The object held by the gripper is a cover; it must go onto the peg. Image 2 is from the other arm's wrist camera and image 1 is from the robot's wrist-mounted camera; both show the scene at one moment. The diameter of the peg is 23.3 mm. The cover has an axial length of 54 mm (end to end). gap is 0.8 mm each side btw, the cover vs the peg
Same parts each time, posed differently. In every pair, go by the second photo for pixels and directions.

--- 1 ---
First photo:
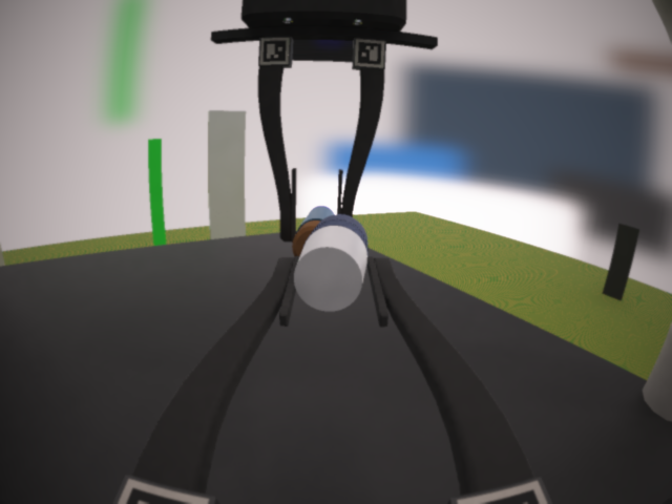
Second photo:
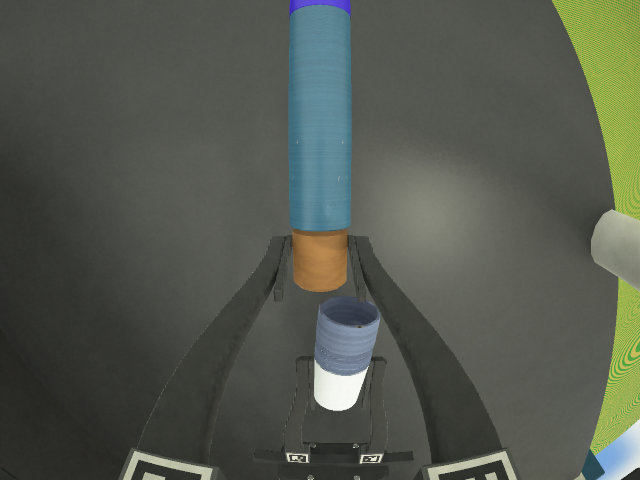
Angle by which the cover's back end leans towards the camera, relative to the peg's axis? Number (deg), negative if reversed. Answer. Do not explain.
-3
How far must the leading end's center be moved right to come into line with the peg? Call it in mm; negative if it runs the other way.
-13.5
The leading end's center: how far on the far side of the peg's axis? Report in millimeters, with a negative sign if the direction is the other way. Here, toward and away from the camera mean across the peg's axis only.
-5.1

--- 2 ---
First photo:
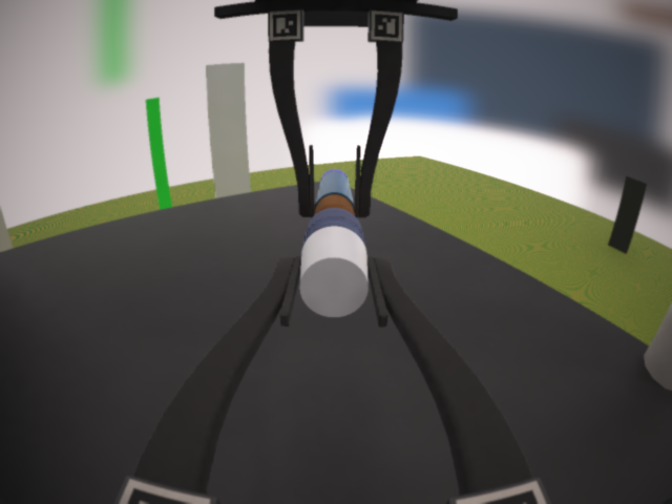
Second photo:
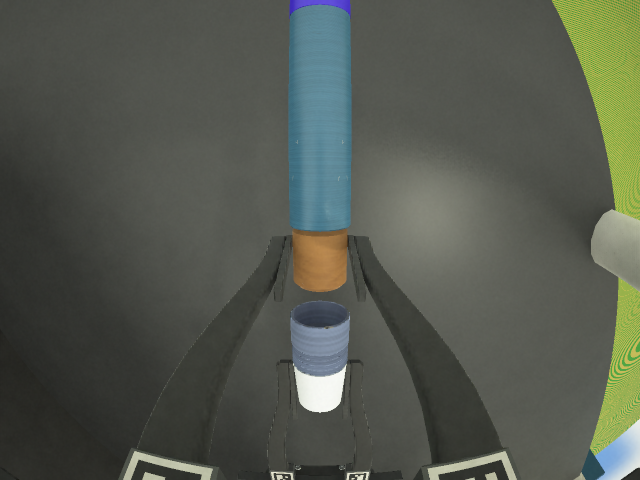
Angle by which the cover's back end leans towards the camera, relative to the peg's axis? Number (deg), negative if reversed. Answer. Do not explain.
0
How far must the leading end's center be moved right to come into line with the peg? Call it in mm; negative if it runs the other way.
0.0
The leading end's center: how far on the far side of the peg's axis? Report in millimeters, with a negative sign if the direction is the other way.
0.0

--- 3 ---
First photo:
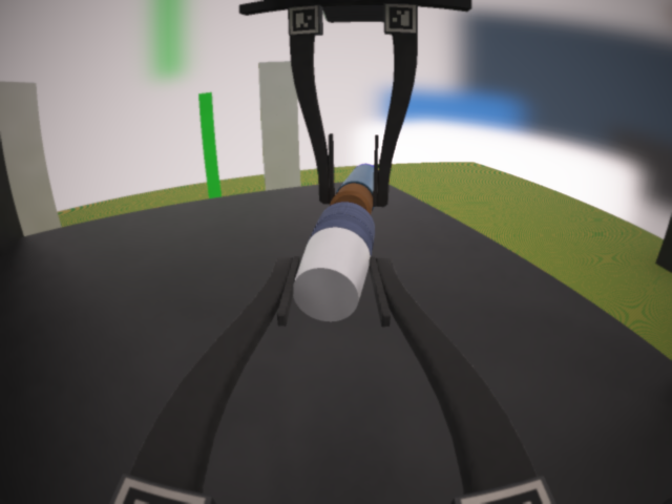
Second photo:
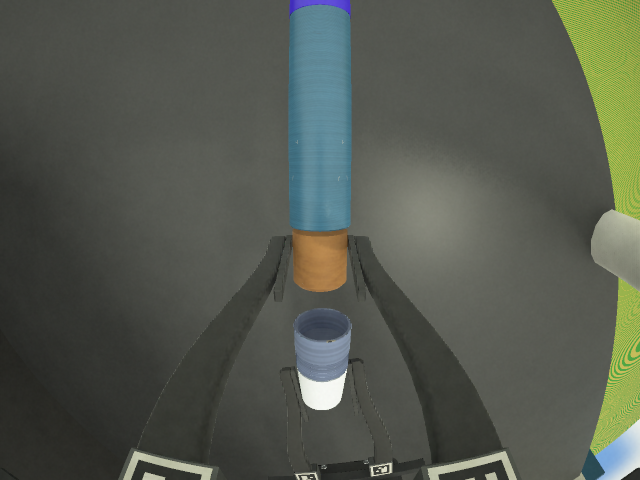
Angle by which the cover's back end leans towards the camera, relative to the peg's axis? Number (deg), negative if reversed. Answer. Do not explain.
-7
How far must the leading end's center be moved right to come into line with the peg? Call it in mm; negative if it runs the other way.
-1.2
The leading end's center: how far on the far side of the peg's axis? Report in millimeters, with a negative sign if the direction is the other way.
2.4

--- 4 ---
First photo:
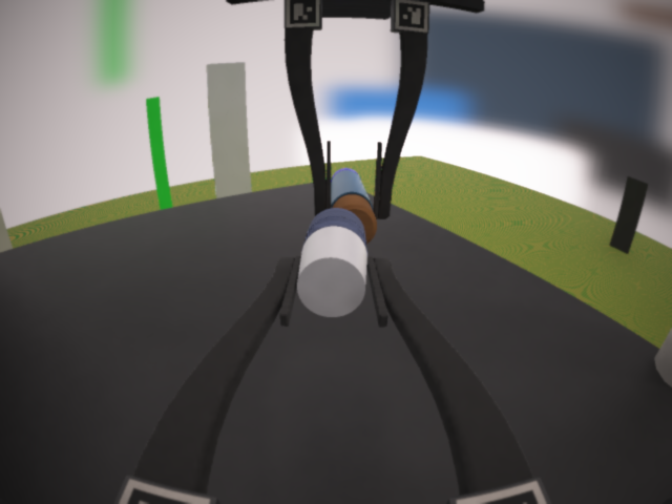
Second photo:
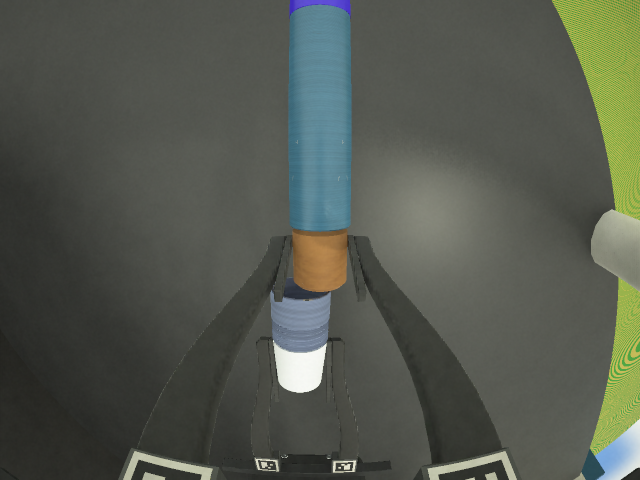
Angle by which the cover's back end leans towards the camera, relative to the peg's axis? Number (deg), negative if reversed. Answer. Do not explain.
0
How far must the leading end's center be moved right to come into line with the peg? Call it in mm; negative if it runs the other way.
8.6
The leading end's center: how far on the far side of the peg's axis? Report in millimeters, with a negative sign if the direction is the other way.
3.1

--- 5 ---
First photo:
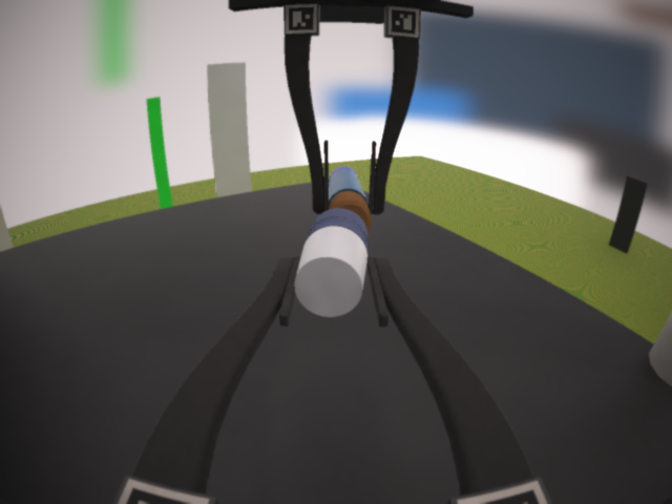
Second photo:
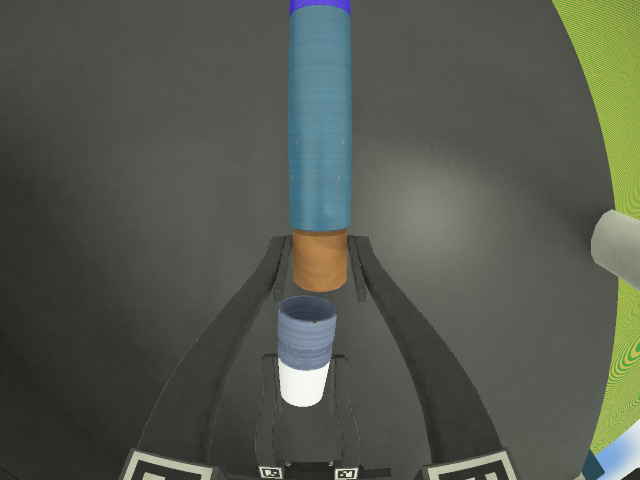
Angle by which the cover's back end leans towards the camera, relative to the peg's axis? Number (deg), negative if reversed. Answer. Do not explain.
0
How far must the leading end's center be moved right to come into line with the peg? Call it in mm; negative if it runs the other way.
5.6
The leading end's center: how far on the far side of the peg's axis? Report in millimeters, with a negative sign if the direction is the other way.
2.9
